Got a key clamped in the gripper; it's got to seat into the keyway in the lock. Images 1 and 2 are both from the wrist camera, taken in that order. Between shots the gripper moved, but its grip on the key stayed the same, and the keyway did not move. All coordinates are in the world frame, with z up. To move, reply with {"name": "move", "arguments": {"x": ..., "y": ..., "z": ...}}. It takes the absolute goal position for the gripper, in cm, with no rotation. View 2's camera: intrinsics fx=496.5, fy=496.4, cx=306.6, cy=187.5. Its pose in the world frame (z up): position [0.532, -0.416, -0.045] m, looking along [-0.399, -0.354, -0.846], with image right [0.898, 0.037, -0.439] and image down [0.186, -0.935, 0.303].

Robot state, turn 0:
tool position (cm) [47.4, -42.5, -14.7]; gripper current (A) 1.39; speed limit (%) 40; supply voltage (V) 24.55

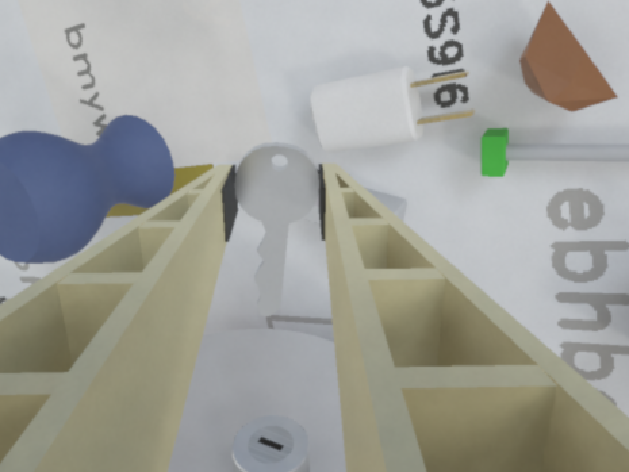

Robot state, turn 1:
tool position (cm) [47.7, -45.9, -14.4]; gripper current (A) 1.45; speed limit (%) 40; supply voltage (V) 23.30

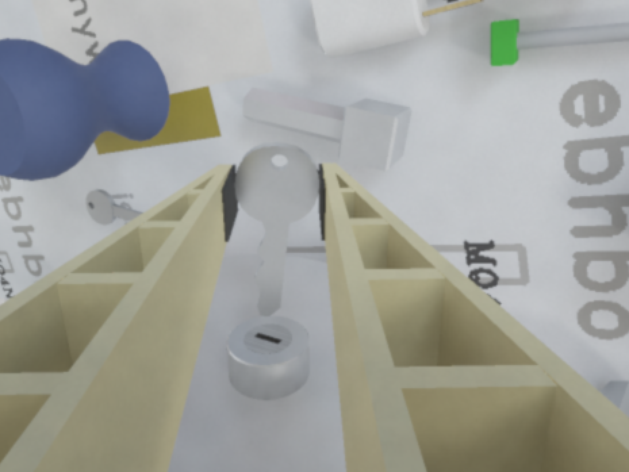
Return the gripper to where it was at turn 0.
{"name": "move", "arguments": {"x": 47.4, "y": -42.5, "z": -14.7}}
